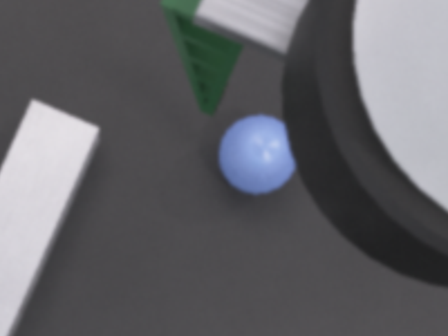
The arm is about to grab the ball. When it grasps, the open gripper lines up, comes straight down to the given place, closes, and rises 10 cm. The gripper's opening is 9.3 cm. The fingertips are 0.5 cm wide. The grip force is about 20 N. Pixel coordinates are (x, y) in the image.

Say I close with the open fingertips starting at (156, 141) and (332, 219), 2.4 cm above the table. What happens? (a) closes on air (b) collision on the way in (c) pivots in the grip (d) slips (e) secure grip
d
